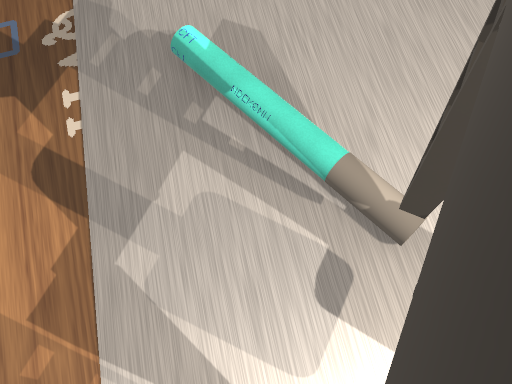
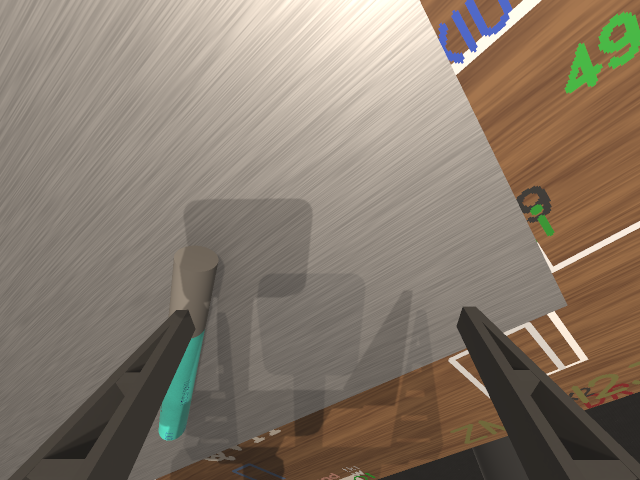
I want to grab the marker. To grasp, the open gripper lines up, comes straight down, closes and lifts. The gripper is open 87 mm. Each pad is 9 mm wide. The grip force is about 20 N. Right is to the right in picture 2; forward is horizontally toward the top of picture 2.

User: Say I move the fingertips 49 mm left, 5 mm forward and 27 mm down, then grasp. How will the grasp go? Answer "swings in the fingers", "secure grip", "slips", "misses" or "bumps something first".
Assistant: secure grip

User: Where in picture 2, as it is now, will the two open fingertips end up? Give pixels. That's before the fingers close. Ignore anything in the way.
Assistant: [94, 258] and [310, 254]
